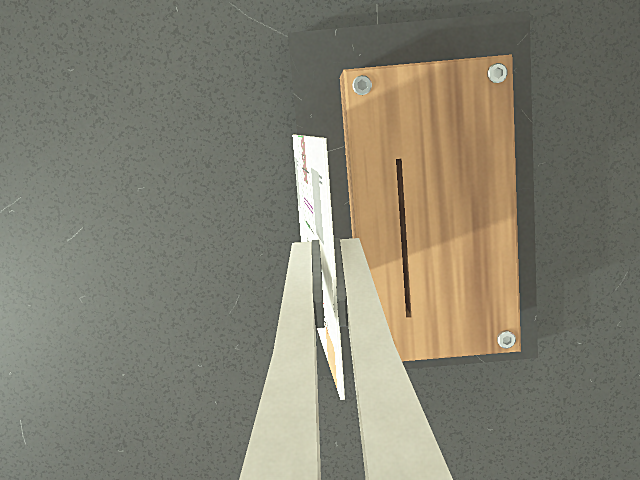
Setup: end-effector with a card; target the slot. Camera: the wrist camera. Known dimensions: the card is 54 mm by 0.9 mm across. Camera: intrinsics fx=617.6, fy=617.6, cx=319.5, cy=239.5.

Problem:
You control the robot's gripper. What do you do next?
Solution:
Tilt the card's tail end 6 degrees to the left, pivoting on its tip. Move the card 0.035 m to the right and 0.008 m toward the bottom of the picture. Then push it straight in.
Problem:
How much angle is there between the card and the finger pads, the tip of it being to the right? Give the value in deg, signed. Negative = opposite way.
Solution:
-6
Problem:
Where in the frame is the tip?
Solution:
(300, 215)
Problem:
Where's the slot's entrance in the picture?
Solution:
(403, 240)
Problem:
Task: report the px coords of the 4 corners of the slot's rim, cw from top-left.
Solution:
(395, 160), (401, 159), (411, 315), (406, 316)
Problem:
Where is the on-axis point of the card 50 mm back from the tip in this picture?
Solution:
(315, 242)
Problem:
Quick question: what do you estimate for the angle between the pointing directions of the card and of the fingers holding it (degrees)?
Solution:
18 degrees
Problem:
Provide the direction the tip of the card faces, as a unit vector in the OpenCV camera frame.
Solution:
[-0.11, -0.17, 0.98]
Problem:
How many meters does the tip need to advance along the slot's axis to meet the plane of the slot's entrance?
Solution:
Hard to tell from nearly end-on: roughly 0.000 to 0.008 m. A look from the side would help.
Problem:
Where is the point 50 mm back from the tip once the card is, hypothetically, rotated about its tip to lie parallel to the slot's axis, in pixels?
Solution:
(295, 243)
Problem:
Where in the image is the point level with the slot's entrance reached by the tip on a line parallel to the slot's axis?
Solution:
(300, 215)
